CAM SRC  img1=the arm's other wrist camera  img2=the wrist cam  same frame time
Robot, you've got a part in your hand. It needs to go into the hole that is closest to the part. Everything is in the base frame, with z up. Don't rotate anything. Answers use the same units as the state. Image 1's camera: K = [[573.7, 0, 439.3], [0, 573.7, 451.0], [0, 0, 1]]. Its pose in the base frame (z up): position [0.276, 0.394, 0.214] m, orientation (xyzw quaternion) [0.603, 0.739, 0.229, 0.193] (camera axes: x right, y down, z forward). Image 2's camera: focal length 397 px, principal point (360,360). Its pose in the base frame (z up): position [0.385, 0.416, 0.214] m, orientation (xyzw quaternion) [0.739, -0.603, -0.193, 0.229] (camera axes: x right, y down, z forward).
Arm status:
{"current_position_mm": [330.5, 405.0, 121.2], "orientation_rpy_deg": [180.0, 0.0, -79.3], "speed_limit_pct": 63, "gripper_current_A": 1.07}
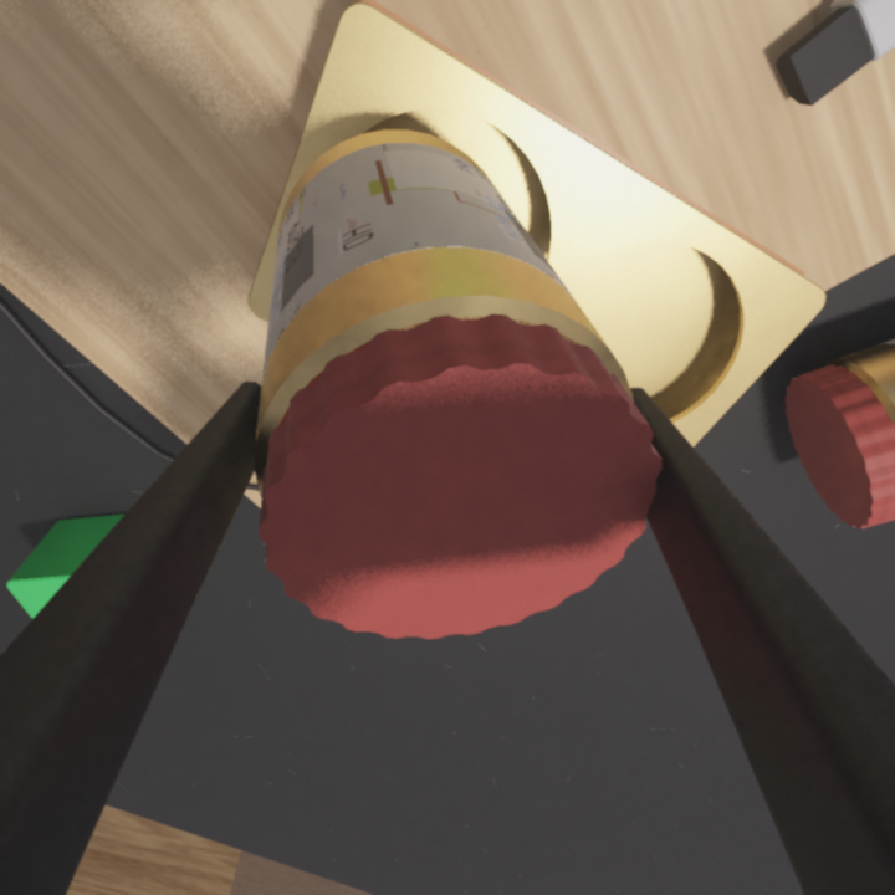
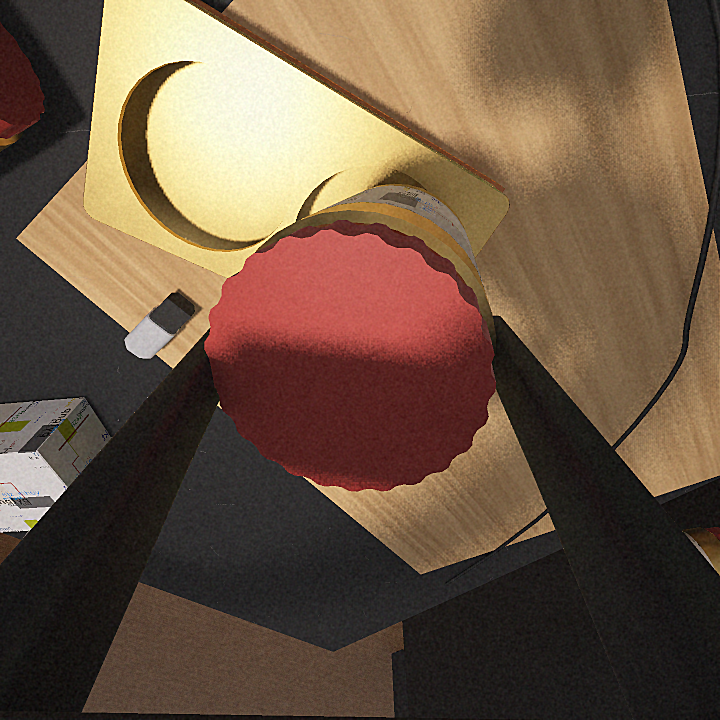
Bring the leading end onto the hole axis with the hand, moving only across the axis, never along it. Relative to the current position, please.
[-1.1, 10.6, 0.0]
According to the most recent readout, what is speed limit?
63%
